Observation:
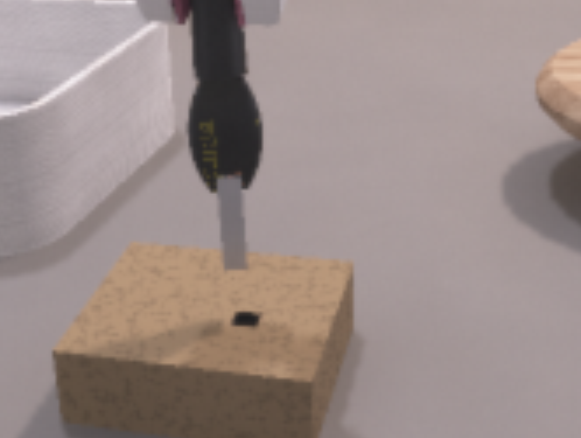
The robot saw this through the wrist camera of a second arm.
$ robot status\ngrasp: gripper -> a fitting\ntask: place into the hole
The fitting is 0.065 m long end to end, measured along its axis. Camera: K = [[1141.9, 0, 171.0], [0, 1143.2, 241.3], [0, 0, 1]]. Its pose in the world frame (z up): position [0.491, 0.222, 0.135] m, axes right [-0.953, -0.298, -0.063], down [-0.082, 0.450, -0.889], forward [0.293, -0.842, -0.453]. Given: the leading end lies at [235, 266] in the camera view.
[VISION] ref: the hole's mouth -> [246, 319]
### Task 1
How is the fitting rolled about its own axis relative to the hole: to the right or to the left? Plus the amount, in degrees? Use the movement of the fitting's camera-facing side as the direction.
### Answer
Can't tell exactly from this view: probably between 15° left and 51° right. I'd look again from closer, or from another side.
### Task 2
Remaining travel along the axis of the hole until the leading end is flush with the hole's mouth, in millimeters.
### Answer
11 mm
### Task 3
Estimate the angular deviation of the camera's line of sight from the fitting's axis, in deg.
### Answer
71
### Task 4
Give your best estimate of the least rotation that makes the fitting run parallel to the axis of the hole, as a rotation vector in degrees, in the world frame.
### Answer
[-9, -4, 0]
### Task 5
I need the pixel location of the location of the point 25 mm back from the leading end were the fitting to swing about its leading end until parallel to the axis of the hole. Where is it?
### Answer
[230, 148]
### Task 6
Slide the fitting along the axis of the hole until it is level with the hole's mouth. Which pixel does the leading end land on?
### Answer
[237, 313]
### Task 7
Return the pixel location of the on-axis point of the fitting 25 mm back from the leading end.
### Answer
[225, 142]
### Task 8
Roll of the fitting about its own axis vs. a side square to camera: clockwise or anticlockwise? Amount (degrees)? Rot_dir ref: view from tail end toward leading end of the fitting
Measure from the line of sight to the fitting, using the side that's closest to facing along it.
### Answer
Unclear from this view: somewhere between 20° clockwise and 47° anticlockwise. I'd look again from closer, or from another side.
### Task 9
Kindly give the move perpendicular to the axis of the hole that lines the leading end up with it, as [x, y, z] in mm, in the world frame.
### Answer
[-2.3, 1.7, 0.0]
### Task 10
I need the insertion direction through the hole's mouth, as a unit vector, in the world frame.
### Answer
[0.00, 0.00, -1.00]
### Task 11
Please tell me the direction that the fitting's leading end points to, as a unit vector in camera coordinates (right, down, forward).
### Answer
[0.09, 0.95, 0.30]
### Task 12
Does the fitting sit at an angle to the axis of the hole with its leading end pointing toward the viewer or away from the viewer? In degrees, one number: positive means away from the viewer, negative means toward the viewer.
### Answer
-9
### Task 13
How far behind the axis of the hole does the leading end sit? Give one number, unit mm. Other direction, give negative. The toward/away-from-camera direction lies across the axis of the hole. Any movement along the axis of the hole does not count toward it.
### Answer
2
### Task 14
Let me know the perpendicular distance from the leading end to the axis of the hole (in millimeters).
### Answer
3
